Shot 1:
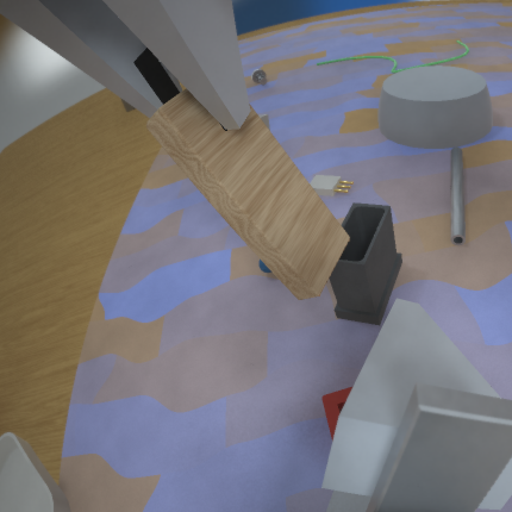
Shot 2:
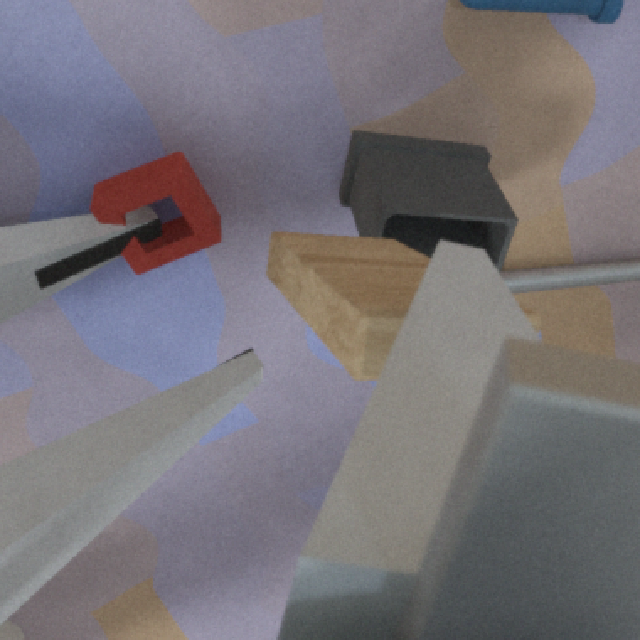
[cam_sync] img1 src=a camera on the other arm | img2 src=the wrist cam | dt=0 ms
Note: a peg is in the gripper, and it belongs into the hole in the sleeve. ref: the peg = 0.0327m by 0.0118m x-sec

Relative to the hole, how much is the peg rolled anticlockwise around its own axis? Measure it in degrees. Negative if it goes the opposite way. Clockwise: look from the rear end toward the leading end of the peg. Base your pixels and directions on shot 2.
-1
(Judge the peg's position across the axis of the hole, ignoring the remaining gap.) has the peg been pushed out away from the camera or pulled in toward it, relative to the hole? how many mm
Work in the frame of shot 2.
pulled in toward the camera, 15.9 mm
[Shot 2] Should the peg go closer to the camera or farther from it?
Farther
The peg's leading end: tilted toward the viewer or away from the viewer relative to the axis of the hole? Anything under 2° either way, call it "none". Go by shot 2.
away
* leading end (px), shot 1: [326, 269]
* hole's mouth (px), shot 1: [358, 231]
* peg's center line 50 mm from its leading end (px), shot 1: [246, 171]
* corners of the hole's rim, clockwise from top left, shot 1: [355, 205], [386, 207], [361, 261], [327, 257]
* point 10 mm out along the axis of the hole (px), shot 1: [354, 214]
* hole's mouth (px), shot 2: [444, 243]
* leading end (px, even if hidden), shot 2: [331, 257]
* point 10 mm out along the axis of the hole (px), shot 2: [453, 263]
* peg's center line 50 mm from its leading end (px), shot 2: [389, 299]
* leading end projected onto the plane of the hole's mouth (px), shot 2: [326, 234]
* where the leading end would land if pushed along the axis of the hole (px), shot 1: [331, 285]
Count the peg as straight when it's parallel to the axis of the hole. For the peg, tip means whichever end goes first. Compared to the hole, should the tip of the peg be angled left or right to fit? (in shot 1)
Left.
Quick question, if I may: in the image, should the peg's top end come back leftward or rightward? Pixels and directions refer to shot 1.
It should come back 21° rightward.
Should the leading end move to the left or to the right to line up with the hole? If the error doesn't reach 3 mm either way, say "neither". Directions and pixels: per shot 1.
right
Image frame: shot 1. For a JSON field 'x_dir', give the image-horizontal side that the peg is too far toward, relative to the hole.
left
